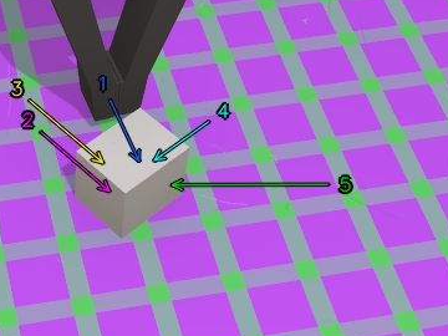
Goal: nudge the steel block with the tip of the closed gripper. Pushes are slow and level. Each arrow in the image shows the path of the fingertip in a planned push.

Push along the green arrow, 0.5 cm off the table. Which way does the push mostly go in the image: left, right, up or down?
left

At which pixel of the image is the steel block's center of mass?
[130, 172]

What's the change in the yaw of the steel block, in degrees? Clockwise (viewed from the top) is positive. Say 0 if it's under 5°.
0
